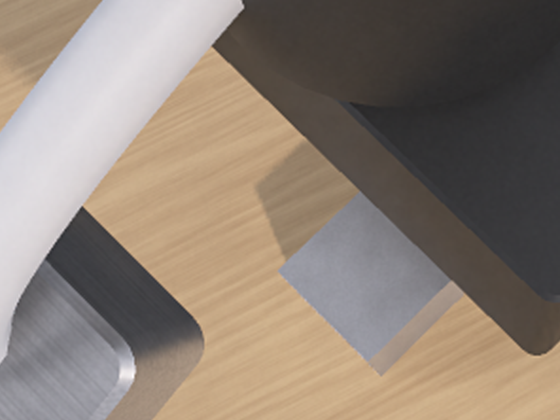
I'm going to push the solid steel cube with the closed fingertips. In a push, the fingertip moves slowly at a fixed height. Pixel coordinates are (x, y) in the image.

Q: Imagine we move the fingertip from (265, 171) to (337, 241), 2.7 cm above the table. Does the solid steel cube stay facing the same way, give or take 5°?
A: Yes.
